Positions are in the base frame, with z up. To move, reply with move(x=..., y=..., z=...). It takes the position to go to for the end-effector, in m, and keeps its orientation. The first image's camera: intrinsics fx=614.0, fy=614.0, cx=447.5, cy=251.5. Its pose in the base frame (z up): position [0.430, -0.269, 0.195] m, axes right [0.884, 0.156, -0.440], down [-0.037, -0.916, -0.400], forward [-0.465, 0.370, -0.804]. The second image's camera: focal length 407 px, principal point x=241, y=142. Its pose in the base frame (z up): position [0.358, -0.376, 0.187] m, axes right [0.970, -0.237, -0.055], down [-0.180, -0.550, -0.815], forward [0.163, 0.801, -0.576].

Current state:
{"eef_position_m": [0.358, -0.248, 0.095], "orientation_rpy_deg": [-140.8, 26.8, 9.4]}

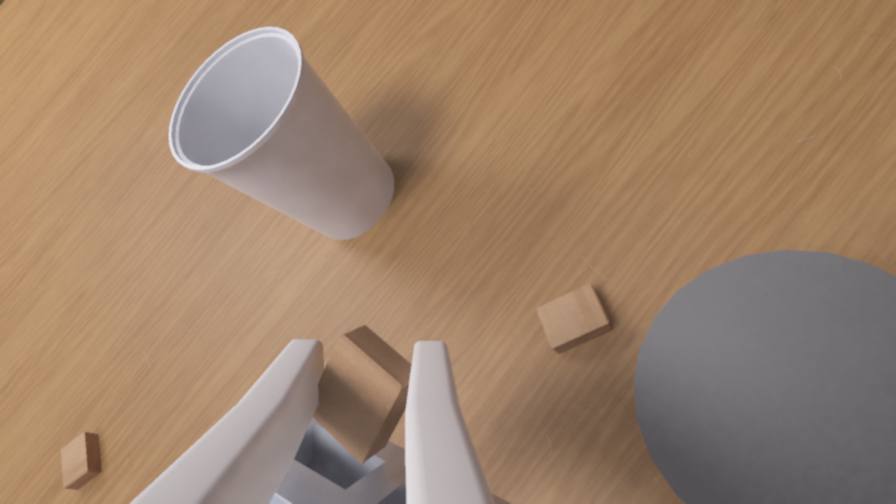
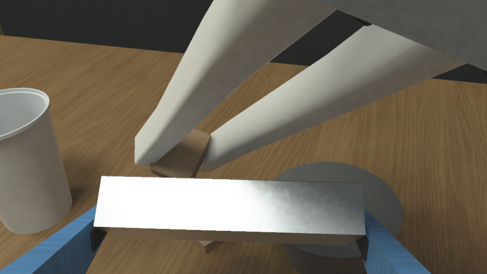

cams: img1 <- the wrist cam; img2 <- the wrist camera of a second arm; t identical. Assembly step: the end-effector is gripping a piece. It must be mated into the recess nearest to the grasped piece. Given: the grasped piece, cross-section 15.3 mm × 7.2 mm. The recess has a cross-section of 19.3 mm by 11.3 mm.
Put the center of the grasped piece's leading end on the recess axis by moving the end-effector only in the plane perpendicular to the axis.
move(x=0.356, y=-0.249, z=0.098)
